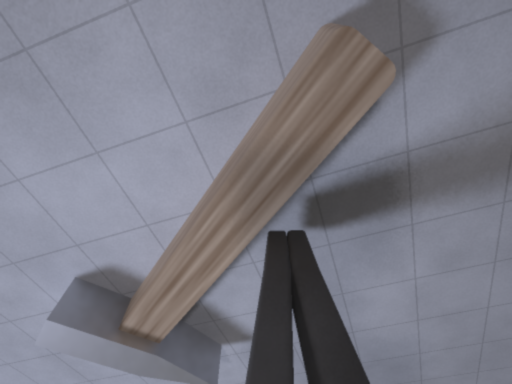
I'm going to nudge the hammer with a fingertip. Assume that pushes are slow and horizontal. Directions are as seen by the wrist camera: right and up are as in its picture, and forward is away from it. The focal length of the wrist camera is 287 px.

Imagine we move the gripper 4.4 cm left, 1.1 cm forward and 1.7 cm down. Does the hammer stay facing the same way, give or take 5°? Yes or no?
No
